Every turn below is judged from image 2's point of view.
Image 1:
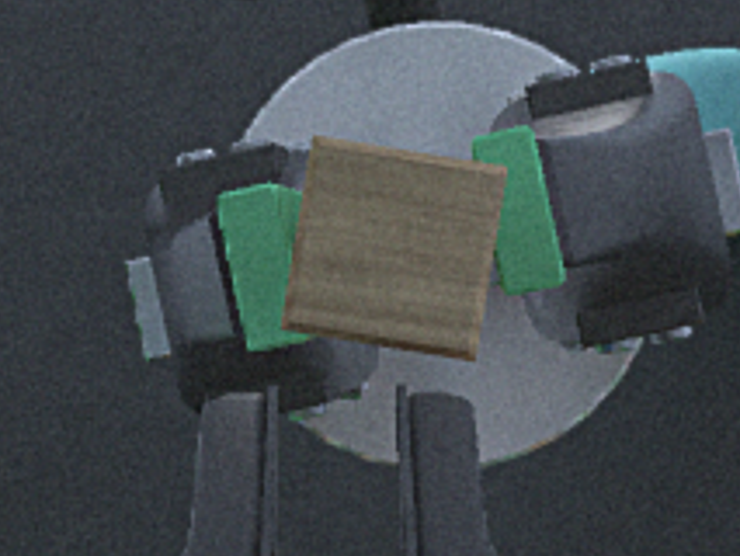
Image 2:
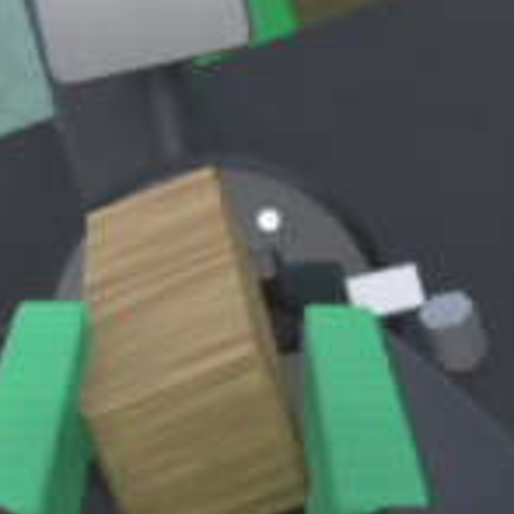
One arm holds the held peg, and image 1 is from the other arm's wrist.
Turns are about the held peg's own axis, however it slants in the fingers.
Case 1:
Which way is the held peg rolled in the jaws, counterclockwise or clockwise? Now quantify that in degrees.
Counterclockwise, 22°
